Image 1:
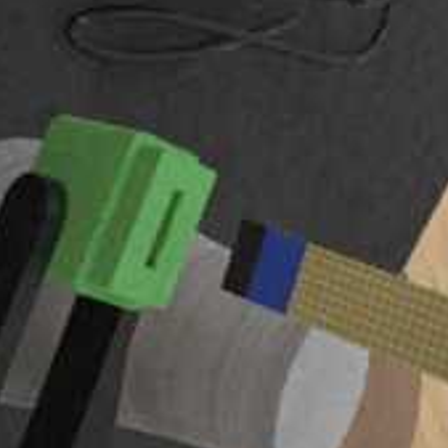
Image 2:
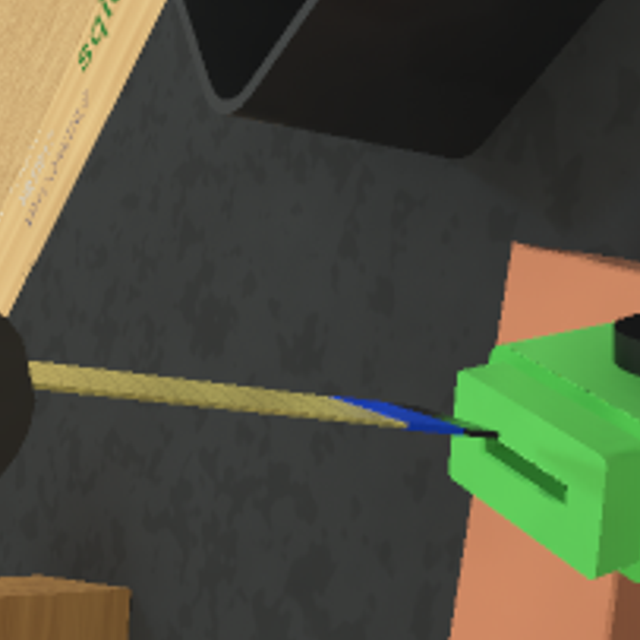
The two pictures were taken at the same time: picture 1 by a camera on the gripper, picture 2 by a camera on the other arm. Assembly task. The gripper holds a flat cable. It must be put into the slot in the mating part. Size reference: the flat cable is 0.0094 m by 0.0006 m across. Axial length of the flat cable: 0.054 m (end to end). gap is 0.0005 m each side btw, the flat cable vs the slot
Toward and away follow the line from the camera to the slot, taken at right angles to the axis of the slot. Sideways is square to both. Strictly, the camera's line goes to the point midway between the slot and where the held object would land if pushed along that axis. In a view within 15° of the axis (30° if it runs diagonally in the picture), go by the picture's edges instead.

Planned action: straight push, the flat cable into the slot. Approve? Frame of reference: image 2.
No. Tilt the flat cable's tail end 13° down in the image and 12° farther from the camera, pivoting on its tip. Twist it 10° clockwise, as seen from its tail end. Shift the flat cable 4.7 mm down in the image and 3.1 mm farther from the camera. Then push it straight in.
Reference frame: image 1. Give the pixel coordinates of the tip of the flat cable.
(232, 253)
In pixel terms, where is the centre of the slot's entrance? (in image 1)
(165, 229)
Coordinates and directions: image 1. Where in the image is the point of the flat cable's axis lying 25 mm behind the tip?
(403, 321)
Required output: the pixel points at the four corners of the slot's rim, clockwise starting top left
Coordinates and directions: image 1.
(175, 189), (183, 193), (154, 269), (145, 266)
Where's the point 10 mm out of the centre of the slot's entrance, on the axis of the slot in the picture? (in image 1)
(215, 245)
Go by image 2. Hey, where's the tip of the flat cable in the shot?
(457, 422)
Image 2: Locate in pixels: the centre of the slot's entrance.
(521, 468)
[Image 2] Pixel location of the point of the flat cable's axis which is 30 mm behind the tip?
(145, 386)
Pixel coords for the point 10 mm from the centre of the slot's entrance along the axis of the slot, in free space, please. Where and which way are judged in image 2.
(428, 494)
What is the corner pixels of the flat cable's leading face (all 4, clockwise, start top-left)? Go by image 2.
(419, 406), (499, 431), (498, 439), (418, 413)
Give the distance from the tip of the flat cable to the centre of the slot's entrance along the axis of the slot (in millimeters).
7.7 mm
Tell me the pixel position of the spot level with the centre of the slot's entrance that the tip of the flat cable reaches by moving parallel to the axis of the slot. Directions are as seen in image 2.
(528, 405)
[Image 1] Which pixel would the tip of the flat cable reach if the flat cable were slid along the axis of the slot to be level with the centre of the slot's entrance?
(193, 241)
